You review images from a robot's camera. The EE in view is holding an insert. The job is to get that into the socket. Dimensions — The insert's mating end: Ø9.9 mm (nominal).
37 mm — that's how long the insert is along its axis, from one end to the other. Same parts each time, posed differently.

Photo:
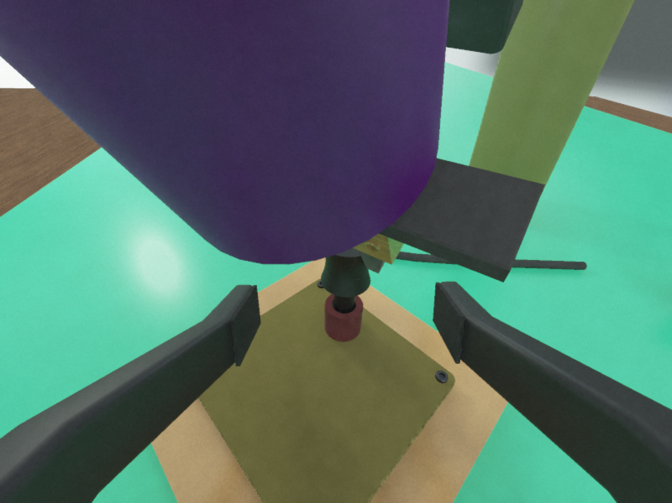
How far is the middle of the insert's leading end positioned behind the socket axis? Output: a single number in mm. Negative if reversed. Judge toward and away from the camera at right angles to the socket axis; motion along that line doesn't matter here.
0.0

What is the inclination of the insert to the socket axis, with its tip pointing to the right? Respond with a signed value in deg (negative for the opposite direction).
0.0

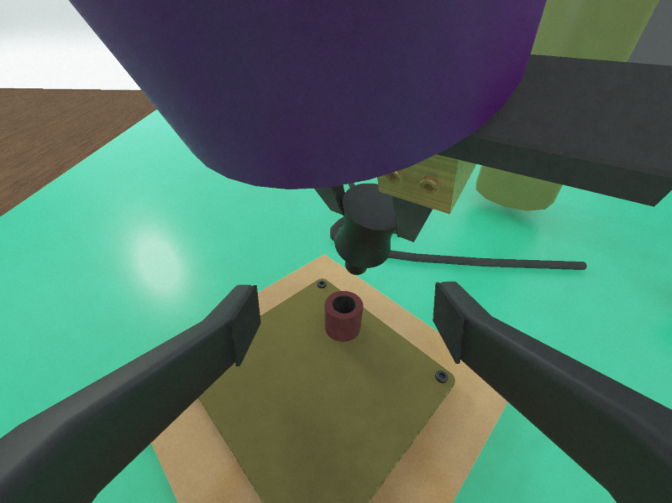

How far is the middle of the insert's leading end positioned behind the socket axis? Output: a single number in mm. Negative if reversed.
0.5

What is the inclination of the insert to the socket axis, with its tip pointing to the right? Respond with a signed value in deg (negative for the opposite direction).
-7.0

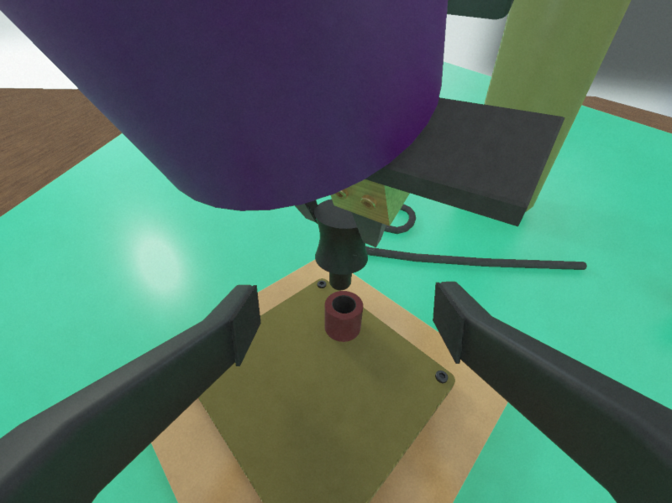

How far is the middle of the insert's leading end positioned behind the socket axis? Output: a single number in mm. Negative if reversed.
-0.3

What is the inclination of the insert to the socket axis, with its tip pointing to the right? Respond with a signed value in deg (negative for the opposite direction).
0.0

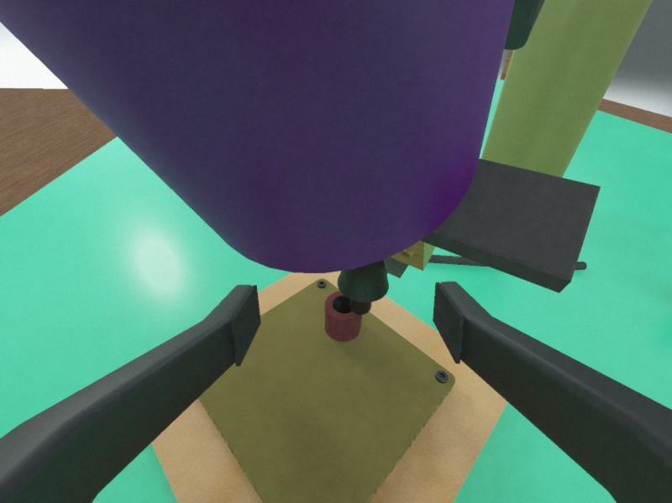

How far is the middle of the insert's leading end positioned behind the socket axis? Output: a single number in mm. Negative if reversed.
-3.7

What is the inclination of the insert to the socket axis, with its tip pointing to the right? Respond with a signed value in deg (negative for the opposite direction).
-0.2

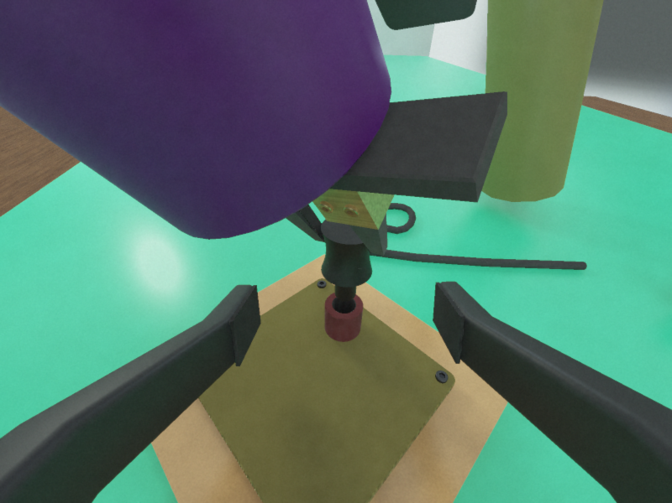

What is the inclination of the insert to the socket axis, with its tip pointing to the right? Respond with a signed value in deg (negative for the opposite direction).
0.2

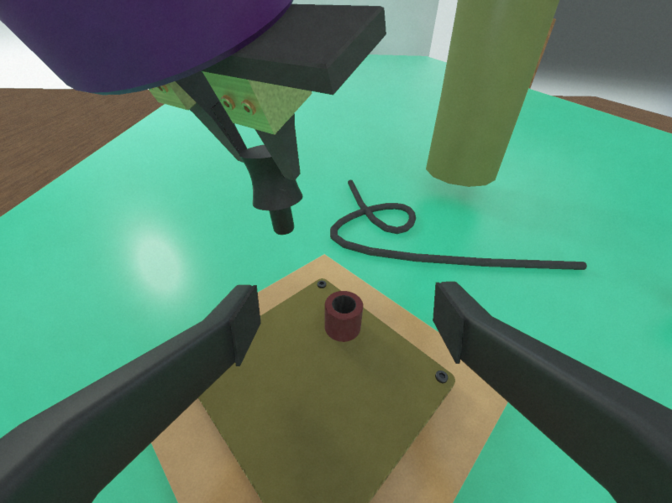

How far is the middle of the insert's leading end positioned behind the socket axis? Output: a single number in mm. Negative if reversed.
21.2

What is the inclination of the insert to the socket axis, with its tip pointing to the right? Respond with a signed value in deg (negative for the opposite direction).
6.7

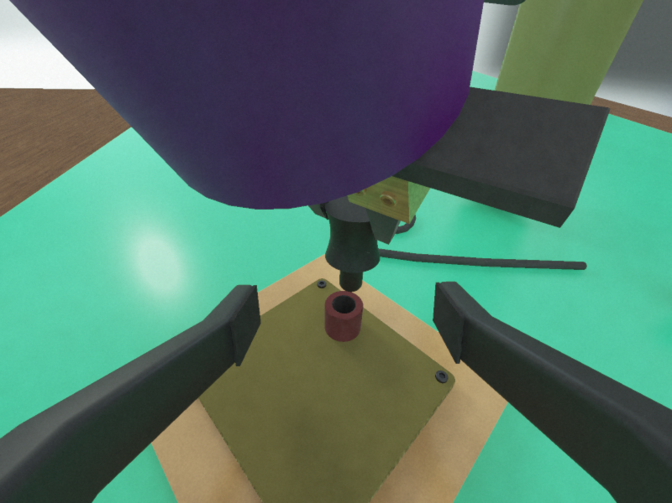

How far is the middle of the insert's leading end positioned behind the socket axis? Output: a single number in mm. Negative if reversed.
-4.5

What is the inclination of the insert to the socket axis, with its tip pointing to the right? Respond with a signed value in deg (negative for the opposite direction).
0.5

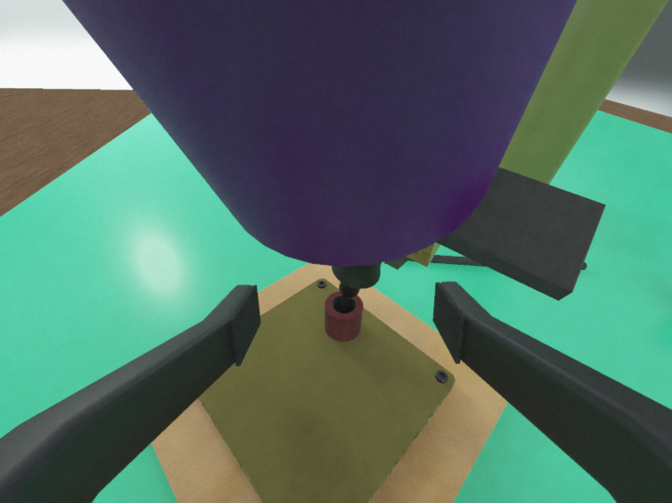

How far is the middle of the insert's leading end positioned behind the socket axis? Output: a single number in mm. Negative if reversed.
4.1

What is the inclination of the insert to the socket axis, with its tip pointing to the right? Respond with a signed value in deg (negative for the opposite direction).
-9.8
